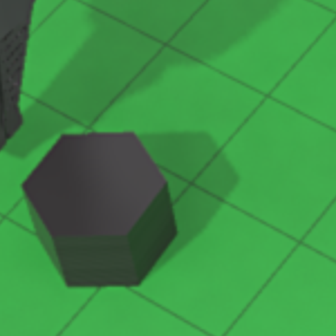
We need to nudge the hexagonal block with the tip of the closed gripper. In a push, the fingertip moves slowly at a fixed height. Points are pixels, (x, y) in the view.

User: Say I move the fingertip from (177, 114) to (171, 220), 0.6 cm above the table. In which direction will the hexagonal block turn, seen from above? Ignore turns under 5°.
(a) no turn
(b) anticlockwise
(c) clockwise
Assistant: c
